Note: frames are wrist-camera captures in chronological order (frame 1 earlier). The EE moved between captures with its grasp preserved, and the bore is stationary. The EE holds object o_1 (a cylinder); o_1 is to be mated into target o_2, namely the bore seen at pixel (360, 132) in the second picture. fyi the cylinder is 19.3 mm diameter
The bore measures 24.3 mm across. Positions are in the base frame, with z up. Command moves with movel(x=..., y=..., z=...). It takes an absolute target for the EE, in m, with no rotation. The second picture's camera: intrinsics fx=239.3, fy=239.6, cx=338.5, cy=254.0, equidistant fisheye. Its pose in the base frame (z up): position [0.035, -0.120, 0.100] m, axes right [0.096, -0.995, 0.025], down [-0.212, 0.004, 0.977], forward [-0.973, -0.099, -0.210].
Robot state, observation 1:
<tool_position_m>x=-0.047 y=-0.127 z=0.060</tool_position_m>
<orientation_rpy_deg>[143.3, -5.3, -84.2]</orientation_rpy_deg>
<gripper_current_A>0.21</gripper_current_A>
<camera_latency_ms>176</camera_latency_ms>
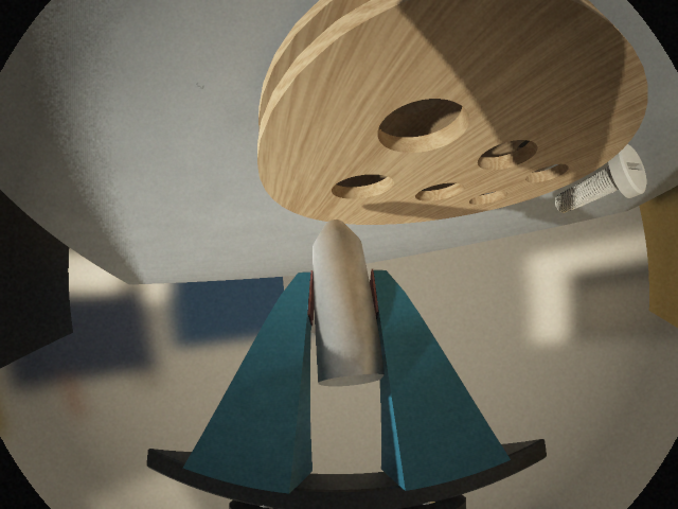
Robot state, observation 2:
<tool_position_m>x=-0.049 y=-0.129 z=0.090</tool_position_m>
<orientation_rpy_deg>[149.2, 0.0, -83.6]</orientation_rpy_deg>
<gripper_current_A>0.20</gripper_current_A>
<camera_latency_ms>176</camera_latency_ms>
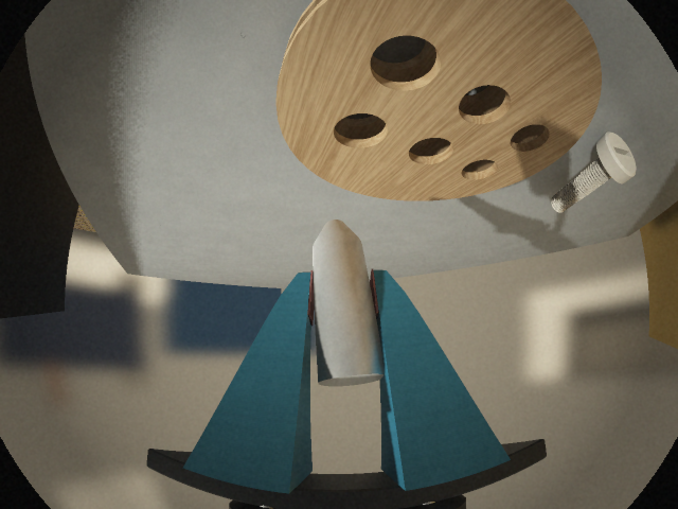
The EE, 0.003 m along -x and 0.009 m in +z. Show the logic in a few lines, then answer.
Now at x=-0.049 y=-0.129 z=0.090
Move by x=-0.003 y=0.000 z=0.009
x: -0.049 - 0.003 = -0.052
y: -0.129 + 0.000 = -0.129
z: 0.090 + 0.009 = 0.099
=> movel(x=-0.052, y=-0.129, z=0.099)
